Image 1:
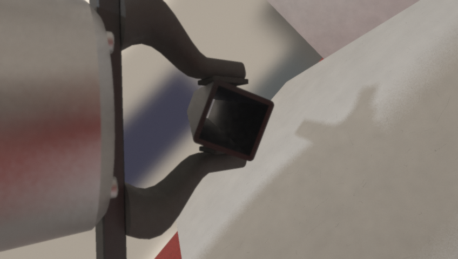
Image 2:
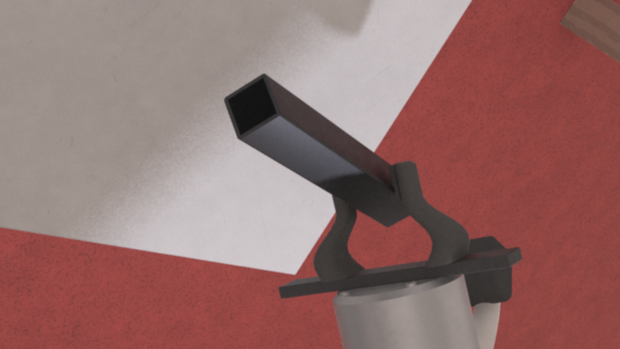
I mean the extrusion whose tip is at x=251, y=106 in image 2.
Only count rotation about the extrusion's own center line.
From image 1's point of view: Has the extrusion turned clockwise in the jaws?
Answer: Yes
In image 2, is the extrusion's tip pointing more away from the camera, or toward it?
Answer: Toward
